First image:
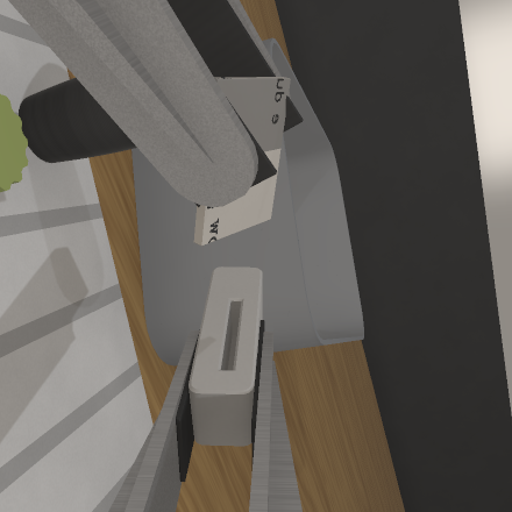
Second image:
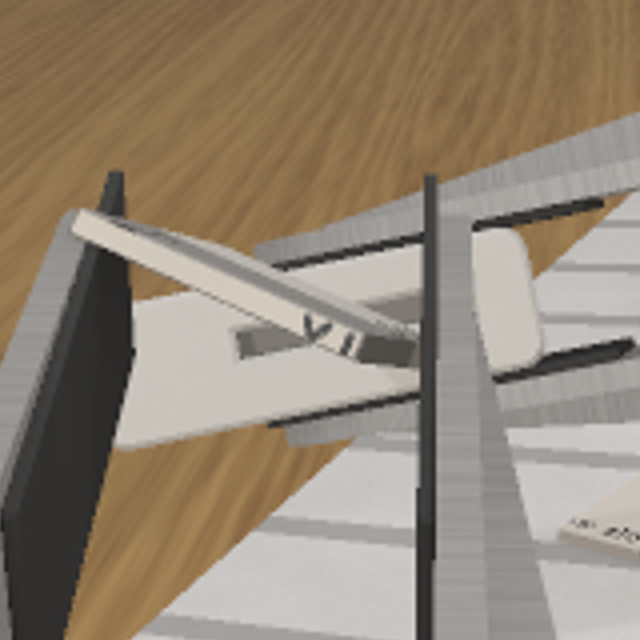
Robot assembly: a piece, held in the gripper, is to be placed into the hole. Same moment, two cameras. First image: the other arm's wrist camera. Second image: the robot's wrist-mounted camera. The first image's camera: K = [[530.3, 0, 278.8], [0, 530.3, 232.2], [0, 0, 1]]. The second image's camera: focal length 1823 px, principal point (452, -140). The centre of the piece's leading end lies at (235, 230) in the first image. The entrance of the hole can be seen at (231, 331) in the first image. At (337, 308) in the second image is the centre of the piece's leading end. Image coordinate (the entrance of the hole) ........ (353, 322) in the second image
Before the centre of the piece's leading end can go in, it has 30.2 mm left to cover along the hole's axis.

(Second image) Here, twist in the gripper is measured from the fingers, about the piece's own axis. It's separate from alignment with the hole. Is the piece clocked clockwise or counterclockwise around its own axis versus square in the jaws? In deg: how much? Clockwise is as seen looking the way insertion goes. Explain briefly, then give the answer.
Across its leading end, its midline runs from (332, 320) to (341, 297)
Square in the fingers, that would run from (337, 321) to (337, 296)
So it's rolled about 22° clockwise
Answer: 22 deg clockwise

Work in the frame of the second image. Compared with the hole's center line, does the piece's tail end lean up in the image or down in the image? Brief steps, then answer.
Leading end at (337, 308)
30 mm back along its center line: (221, 284)
If it were straight, that would be at (301, 319)
The difference has a component of 35.5 px up in the image
At about 14.19 px/mm, that's 35.5 / 14.19 = 2.5 mm
Its tail end leans asin(2.5 / 30) = 5° that way, so its leading end points down in the image
Answer: Up

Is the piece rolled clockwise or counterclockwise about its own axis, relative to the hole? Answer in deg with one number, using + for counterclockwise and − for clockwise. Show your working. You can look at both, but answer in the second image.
Across its leading end, its midline runs from (332, 320) to (341, 297)
Matched to the hole, that would run from (339, 320) to (335, 296)
So it's rolled about 34° clockwise
Answer: -34

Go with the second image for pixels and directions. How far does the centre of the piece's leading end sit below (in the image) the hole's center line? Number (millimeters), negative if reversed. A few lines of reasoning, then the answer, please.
Leading end at (337, 308), hole at (353, 322)
Gap along the axis ≈ 30.2 mm
Pushed straight in, it lands at (362, 301)
Its miss has a component of 21.3 px up in the image
Scale that way ≈ 9.87 px/mm
Offset = 21.3 / 9.87 = 2.2 mm
Answer: -2.2

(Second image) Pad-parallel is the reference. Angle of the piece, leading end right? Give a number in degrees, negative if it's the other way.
13

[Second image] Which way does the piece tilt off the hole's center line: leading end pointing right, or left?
Right

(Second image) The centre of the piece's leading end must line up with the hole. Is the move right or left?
Left

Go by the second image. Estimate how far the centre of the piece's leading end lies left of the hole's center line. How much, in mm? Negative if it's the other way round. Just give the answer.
-0.9

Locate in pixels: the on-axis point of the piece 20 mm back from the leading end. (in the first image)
(245, 139)

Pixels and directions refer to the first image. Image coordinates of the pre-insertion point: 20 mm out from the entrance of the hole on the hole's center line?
(228, 265)

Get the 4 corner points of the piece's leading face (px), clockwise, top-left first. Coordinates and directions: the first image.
(193, 243), (263, 217), (270, 219), (201, 246)

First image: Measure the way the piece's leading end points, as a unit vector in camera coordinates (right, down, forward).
[-0.14, 0.92, 0.37]

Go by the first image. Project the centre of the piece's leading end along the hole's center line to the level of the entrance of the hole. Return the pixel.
(239, 335)

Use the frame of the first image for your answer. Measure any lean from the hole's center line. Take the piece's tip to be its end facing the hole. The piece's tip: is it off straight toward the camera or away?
Toward, by 9°.

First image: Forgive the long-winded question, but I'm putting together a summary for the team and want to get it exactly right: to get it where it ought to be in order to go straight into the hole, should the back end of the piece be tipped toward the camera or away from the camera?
Toward
